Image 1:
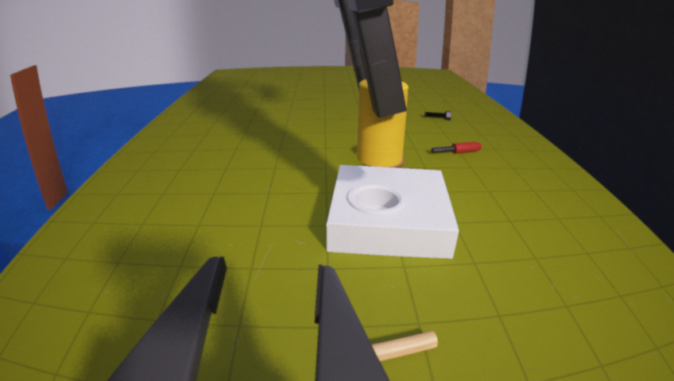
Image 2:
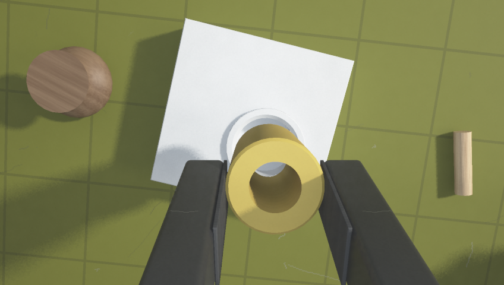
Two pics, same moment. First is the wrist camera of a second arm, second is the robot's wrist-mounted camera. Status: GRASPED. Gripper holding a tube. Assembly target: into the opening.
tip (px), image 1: [379, 157]
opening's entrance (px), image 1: [377, 196]
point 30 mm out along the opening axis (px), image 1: [379, 160]
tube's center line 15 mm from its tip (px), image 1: [380, 138]
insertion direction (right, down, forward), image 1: [-0.01, 0.88, 0.48]
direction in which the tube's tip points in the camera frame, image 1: [-0.01, 0.88, 0.48]
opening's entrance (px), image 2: [265, 148]
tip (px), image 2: [268, 158]
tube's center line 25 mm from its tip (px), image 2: [270, 169]
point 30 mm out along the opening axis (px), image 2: [267, 157]
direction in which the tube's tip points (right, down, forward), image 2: [0.00, -0.13, 0.99]
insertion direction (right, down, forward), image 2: [0.00, -0.13, 0.99]
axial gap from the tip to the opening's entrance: 32.7 mm
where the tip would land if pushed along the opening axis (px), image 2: [265, 148]
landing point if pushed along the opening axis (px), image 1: [377, 196]

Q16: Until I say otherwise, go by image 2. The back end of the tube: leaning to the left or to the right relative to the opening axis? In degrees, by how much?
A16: 0°

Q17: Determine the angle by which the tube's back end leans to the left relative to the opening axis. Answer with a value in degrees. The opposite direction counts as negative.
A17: 0

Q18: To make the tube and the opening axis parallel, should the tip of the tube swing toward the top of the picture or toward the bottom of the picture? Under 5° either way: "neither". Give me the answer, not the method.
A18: neither
